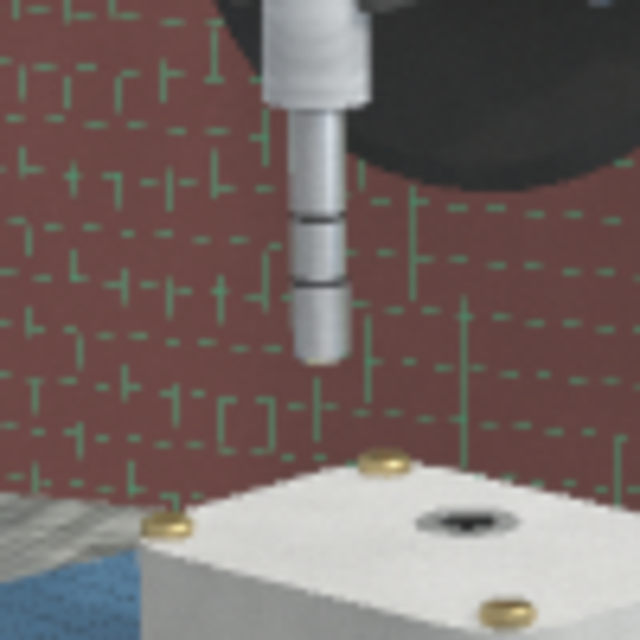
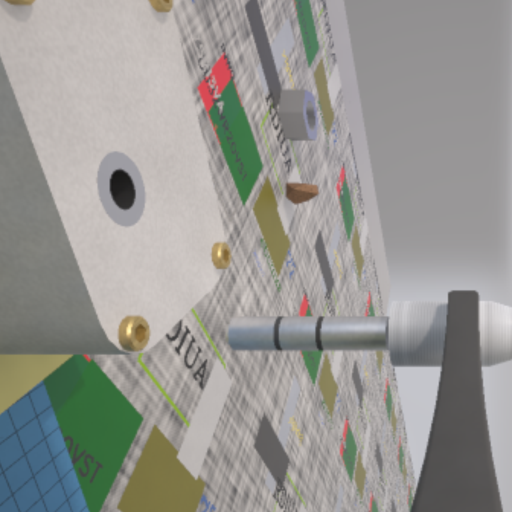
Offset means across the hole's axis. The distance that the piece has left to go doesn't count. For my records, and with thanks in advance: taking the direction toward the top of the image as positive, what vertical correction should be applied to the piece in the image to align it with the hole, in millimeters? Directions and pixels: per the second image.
+25.0 mm
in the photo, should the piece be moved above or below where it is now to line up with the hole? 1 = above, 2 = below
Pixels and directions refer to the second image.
1
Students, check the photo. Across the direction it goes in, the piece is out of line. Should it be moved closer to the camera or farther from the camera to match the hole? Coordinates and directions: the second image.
Closer
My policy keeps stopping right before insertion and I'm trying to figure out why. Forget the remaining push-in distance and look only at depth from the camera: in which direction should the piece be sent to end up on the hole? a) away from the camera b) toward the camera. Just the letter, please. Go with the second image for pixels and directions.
b
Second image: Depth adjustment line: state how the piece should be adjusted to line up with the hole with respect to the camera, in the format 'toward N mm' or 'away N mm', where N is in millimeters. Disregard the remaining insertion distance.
toward 7.1 mm
